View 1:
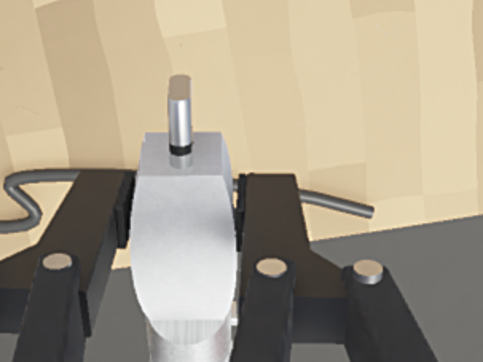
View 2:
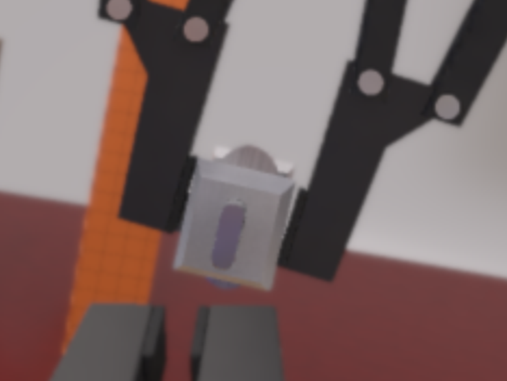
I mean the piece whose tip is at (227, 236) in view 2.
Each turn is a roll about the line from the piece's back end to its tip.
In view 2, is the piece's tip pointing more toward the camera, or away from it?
Toward

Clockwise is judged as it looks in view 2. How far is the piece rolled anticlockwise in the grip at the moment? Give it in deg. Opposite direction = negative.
4
